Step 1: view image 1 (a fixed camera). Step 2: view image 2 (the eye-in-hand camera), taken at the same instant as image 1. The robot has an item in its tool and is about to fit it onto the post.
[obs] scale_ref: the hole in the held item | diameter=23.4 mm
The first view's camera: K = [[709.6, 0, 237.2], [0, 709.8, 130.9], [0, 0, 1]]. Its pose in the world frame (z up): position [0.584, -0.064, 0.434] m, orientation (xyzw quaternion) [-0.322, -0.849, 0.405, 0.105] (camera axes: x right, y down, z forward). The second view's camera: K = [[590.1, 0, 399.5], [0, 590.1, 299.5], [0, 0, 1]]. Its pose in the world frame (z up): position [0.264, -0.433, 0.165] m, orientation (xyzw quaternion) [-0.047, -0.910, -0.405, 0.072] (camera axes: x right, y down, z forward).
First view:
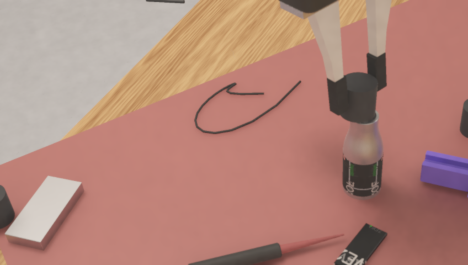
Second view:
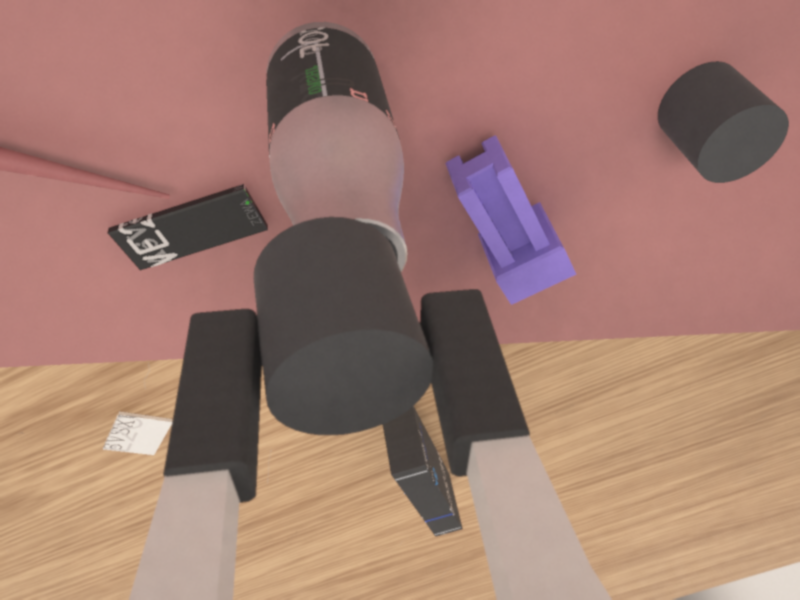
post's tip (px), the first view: (364, 115)
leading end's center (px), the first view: (357, 112)
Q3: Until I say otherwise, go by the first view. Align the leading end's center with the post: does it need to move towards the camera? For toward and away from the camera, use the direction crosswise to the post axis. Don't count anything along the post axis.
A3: no
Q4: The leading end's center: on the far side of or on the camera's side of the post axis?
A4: camera's side
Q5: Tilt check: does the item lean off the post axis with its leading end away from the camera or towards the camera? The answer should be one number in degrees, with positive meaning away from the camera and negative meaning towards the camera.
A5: -4
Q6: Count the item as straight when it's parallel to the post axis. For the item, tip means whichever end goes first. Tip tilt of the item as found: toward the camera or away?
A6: As found, the tip is tilted 4° toward the camera.
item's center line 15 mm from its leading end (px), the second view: (339, 329)
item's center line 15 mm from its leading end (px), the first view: (358, 96)
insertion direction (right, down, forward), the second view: [-0.17, -0.73, 0.66]
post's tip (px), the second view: (354, 262)
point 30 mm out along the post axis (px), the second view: (374, 383)
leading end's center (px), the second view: (326, 273)
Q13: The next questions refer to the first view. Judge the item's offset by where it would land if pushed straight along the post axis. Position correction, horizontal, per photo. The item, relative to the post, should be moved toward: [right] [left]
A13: Right
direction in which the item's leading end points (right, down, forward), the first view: [0.05, 0.80, 0.60]
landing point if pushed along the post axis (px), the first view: (356, 116)
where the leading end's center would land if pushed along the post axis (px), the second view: (324, 257)
